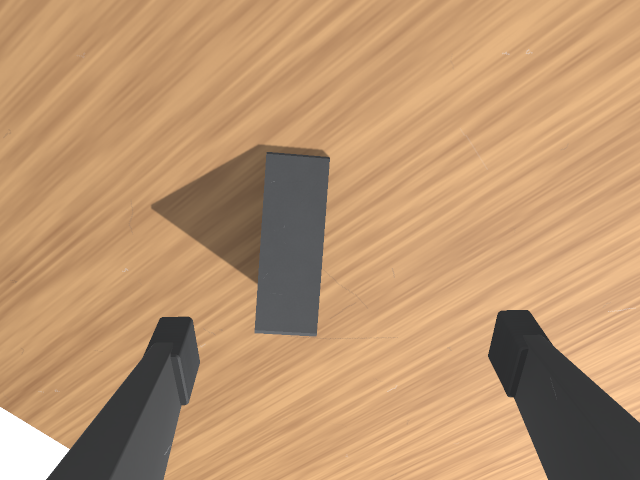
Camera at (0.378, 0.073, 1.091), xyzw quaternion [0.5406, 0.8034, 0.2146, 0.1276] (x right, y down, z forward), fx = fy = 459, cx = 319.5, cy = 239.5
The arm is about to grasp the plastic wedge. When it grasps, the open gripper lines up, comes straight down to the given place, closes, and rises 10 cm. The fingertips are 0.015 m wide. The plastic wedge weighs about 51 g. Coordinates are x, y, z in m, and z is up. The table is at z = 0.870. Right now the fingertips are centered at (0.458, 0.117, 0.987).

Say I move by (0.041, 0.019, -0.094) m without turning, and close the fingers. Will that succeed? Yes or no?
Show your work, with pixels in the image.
Open fingertips: (249, 285) and (415, 282)
Their height above the table: 0.022 m
Way in: clear.
The fingers overlap it by 0.015 m from their tips.
Width at the pads: 0.032 m
Once gripped, the pads press on it about 5° from head-on.
Weight: about 51 g
Center of mass: (290, 258), 0.011 m horizontally from the middle of where it's gripped
The pads can hold that.
Answer: Yes

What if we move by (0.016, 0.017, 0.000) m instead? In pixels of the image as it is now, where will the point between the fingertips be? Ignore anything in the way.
(374, 388)

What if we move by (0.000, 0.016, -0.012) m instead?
(386, 325)

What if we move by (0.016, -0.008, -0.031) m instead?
(302, 305)

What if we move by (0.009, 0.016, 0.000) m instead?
(380, 373)
